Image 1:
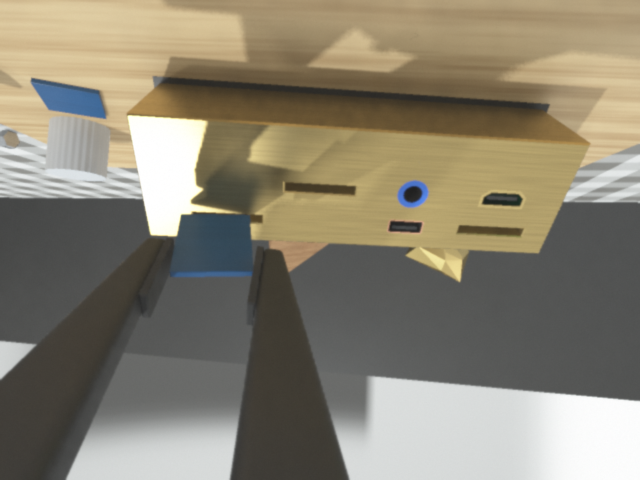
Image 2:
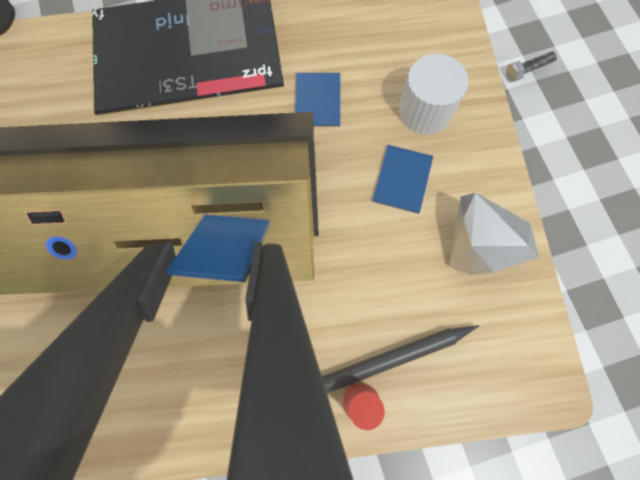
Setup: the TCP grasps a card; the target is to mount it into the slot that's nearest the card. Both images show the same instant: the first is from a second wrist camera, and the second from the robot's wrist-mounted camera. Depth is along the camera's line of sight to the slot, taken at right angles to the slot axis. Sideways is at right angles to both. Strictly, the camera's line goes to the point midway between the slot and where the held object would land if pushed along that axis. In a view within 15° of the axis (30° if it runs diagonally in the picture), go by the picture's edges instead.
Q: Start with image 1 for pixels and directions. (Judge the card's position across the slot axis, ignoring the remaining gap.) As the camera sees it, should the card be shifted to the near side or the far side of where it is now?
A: the far side
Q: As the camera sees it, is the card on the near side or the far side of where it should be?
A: the near side
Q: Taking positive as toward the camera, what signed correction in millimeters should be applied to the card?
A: -1.4 mm
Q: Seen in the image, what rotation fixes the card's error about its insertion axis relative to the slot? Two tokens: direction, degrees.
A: anticlockwise 3
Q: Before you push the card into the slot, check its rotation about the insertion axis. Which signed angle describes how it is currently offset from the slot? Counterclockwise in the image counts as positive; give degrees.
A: -3°
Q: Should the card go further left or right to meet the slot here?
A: right
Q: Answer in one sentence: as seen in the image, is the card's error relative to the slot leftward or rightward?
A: Its error is leftward.
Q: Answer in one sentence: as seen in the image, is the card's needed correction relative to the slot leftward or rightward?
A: Its needed correction is rightward.
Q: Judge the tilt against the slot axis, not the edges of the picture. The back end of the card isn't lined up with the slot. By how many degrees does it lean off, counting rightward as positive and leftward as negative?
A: +8°
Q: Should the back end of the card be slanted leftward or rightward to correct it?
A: It should be slanted leftward.
